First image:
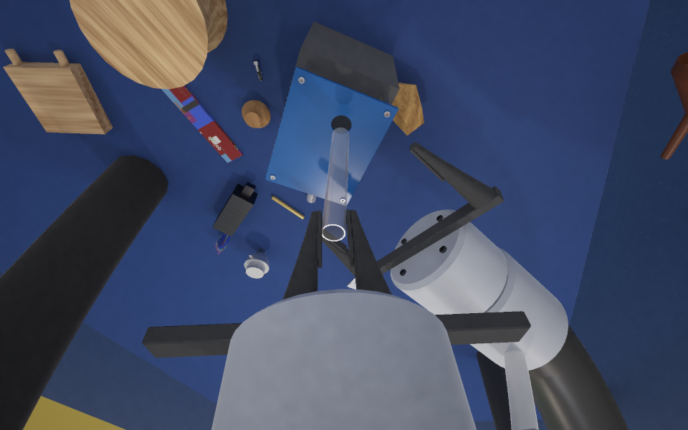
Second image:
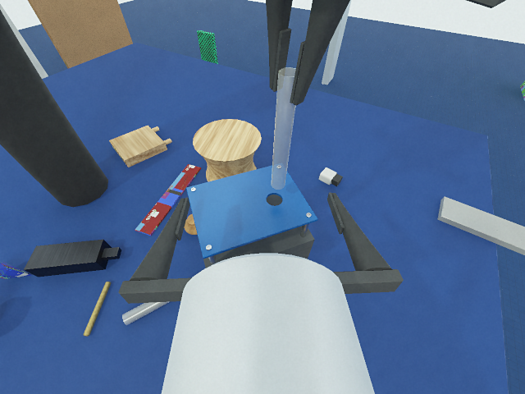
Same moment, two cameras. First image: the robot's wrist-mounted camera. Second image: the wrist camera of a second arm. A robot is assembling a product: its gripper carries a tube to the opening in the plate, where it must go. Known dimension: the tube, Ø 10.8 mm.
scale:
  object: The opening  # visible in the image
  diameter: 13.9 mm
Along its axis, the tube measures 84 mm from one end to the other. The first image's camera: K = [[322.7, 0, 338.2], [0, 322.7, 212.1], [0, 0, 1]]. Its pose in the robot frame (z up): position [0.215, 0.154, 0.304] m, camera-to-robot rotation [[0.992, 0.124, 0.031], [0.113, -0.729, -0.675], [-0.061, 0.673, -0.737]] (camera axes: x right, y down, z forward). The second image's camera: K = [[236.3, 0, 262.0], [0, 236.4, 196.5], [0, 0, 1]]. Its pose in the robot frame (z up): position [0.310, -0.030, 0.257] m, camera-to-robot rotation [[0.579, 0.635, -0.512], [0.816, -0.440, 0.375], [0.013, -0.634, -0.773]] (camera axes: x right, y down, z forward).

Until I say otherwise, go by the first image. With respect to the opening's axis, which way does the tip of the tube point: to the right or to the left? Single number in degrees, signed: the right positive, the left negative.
-1.0
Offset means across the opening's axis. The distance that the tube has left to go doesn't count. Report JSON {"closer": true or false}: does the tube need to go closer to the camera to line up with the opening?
{"closer": false}
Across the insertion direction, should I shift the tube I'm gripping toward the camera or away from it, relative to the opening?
I should shift it away from the camera.
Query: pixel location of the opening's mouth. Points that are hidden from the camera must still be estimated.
[341, 125]
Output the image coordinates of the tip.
[340, 135]
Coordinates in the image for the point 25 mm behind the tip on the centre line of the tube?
[339, 157]
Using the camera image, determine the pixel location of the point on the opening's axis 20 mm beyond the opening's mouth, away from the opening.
[339, 140]
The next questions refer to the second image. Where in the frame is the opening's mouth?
[274, 199]
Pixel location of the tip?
[278, 184]
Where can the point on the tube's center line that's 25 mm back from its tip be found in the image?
[280, 160]
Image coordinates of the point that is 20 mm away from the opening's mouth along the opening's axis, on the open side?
[275, 182]
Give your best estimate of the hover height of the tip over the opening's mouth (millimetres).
17
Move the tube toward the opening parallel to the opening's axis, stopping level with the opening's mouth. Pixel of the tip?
[276, 198]
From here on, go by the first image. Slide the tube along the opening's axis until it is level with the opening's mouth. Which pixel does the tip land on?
[342, 122]
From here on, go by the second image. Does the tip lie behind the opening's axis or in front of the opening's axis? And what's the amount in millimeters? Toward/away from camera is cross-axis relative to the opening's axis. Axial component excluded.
1 mm behind
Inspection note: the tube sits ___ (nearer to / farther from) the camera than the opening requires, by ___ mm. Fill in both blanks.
Farther from, 1 mm
